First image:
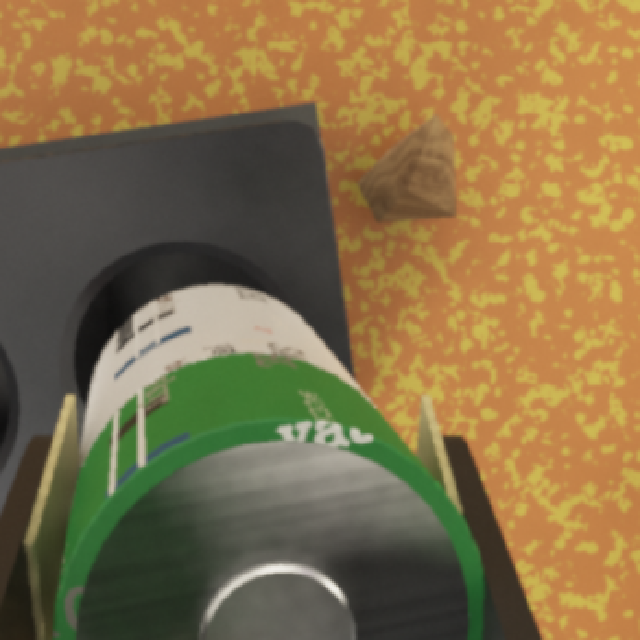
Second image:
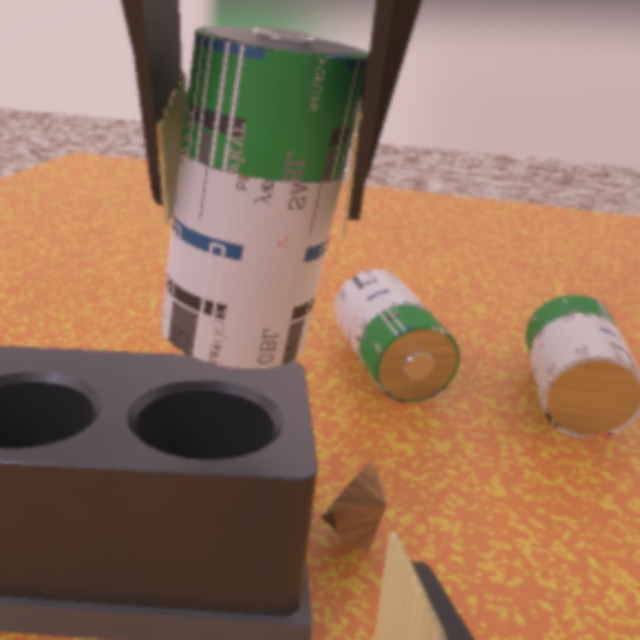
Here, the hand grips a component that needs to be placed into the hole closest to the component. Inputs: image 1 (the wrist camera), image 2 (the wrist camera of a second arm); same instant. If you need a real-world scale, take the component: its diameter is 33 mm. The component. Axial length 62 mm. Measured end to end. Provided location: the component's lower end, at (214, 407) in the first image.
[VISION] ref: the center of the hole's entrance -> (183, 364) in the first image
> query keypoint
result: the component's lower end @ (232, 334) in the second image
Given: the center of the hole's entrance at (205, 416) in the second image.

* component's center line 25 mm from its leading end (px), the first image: (231, 470)
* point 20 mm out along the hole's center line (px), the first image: (173, 399)
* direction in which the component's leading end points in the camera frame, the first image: [-0.12, -0.12, 0.99]
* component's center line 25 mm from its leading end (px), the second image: (250, 228)
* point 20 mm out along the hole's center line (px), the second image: (207, 342)
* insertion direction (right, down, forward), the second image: [-0.01, 0.86, 0.51]
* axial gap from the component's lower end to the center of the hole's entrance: 22.7 mm
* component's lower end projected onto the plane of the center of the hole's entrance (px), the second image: (227, 420)
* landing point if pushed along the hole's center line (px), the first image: (219, 366)
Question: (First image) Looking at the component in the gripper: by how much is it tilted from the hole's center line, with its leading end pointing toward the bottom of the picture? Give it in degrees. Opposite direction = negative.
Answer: 0
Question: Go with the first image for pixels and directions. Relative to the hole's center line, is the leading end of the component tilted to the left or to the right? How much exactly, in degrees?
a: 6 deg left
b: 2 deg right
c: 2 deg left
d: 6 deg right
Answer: a
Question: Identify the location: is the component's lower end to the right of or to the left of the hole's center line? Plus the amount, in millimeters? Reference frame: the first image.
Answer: right, 5.6 mm
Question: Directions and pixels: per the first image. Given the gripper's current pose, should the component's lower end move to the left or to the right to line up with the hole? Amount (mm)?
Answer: left, 5.6 mm
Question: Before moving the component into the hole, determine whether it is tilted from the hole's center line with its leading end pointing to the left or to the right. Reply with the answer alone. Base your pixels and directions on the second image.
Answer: left
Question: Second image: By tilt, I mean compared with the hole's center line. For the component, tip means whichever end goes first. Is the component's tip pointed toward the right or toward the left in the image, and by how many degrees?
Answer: Toward the left, 6°
